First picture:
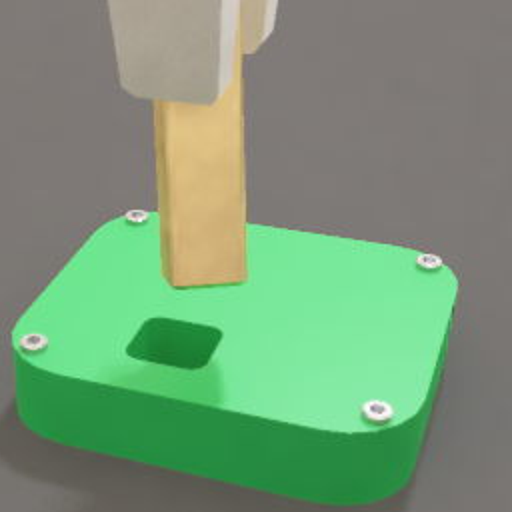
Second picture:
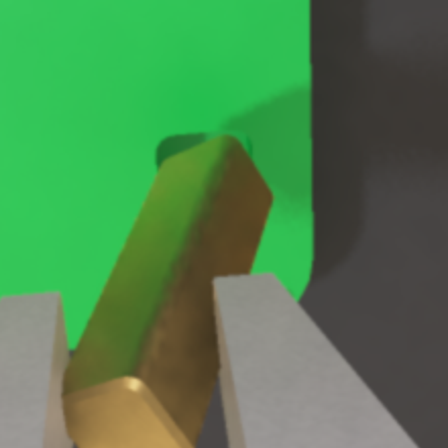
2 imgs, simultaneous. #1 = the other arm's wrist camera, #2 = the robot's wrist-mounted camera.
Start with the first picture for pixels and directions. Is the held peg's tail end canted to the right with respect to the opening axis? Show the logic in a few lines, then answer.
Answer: Tip at (203, 281)
20 mm back along its center line: (198, 140)
If it were straight, that would be at (208, 151)
The difference has a component of 9.7 px to the left
At about 7.35 px/mm, that's 9.7 / 7.35 = 1.3 mm
Its tail end leans asin(1.3 / 20) = 4° that way, so its tip points to the right
=> no
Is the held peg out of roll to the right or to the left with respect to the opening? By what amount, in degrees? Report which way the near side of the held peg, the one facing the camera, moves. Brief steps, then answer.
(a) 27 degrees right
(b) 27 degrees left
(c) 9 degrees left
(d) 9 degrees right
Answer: Across its tip, its midline runs from (169, 284) to (237, 278)
Matched to the opening, that would run from (171, 280) to (236, 281)
So it's rolled about 27° to the right
=> a
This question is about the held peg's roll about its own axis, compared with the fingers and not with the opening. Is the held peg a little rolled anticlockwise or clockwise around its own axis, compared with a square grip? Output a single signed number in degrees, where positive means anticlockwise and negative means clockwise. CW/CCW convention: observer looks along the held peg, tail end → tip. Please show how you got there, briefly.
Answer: Across its tip, its midline runs from (169, 284) to (237, 278)
Square in the fingers, that would run from (171, 280) to (236, 282)
So it's rolled about 29° anticlockwise
=> 29
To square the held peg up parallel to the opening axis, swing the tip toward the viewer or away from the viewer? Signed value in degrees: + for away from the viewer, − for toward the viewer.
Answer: 18
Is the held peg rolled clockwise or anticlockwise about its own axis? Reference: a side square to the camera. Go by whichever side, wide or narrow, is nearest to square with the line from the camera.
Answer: anticlockwise
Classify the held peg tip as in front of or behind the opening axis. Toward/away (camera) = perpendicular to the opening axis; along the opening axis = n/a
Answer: in front
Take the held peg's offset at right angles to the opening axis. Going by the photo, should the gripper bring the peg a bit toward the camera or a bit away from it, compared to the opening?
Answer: A bit away from the camera, 2.4 mm.
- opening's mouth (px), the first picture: (174, 342)
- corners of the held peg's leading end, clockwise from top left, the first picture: (165, 277), (231, 272), (244, 285), (174, 290)
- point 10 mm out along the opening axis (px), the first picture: (176, 284)
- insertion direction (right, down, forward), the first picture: [0.04, 0.83, 0.55]
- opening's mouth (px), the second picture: (205, 177)
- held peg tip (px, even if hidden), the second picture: (218, 180)
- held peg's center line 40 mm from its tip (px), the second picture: (130, 404)
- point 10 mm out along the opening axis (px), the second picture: (209, 208)
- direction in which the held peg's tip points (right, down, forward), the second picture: [0.29, -0.62, 0.73]
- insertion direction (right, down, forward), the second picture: [0.02, -0.49, 0.87]
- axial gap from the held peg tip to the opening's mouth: 12.0 mm
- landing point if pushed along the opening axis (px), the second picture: (211, 145)
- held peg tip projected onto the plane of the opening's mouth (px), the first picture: (201, 351)
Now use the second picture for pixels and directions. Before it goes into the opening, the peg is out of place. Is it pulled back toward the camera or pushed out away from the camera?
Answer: Pulled back
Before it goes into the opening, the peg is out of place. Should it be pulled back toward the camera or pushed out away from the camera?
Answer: Pushed out
